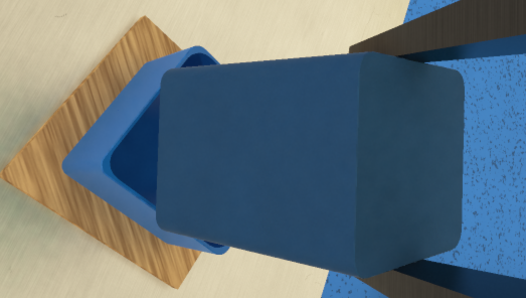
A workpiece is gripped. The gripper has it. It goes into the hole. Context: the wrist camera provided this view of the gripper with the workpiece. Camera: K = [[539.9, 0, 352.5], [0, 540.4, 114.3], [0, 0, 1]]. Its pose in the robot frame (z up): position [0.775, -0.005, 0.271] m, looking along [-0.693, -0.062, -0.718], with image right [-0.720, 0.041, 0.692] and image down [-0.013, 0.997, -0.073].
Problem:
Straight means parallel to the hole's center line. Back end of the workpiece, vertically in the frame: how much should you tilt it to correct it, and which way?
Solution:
4.4°, up
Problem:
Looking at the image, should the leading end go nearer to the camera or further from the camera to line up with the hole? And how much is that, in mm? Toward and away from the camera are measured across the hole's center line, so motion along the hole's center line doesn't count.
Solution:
0 mm
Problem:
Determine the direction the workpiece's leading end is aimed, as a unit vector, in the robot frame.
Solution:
[0.14, -0.07, -0.99]
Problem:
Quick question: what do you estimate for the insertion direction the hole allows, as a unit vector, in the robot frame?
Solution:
[0.00, 0.00, -1.00]
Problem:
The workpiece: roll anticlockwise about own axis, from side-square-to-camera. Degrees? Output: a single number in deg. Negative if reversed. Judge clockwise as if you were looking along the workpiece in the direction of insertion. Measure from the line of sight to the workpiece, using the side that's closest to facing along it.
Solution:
3.8
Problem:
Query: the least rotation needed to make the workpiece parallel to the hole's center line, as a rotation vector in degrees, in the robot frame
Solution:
[4, 8, 0]
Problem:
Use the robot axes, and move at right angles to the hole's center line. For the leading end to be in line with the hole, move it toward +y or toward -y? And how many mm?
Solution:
0 mm
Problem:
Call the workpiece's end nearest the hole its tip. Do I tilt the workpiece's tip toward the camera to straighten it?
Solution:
No.
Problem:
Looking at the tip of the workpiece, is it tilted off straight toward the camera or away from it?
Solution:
Toward
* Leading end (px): (224, 148)
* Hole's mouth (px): (210, 150)
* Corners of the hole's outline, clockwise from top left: (197, 45), (293, 137), (222, 254), (101, 166)
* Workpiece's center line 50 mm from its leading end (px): (329, 155)
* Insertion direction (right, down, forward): [-0.69, 0.07, 0.72]
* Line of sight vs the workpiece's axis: 38.7°
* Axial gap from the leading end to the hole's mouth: 11 mm
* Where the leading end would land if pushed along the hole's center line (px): (209, 149)
